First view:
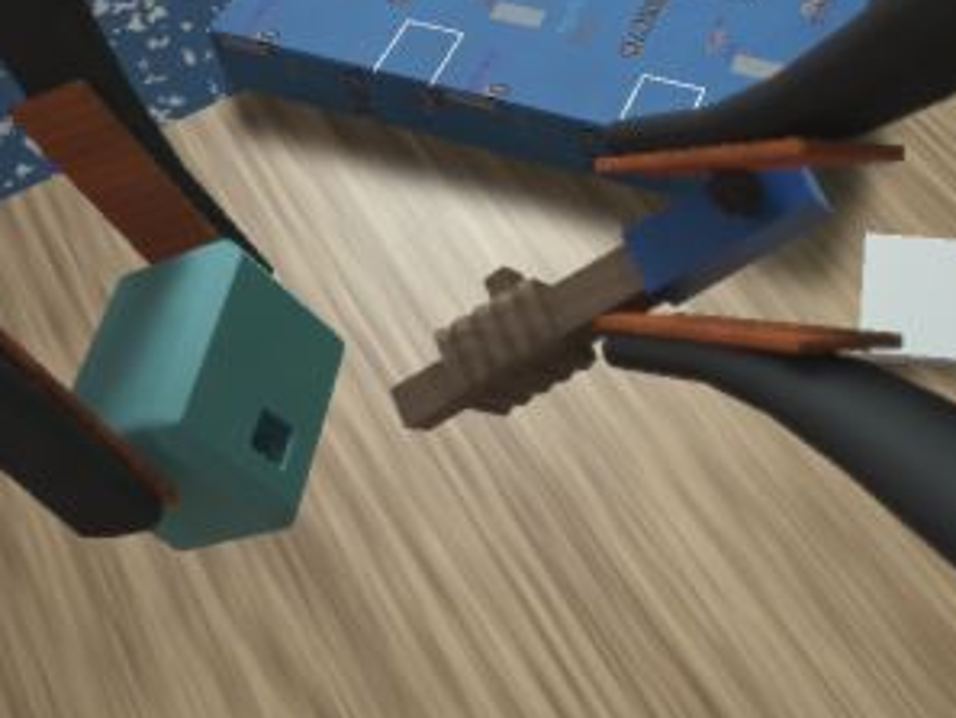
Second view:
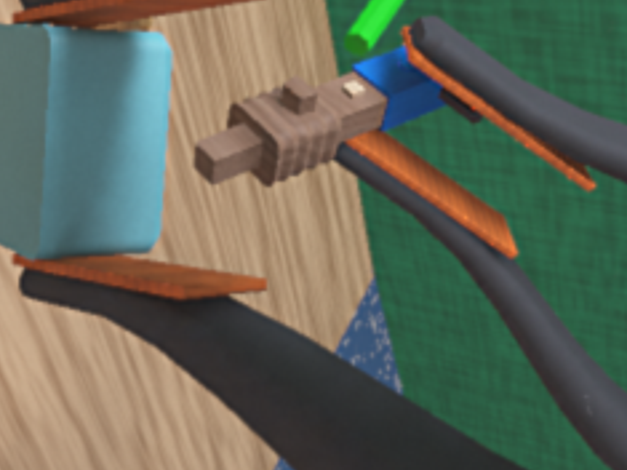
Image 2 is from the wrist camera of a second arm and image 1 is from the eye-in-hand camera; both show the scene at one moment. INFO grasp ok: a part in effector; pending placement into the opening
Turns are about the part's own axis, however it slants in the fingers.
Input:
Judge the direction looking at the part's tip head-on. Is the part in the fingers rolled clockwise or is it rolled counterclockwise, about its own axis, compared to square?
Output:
Counterclockwise
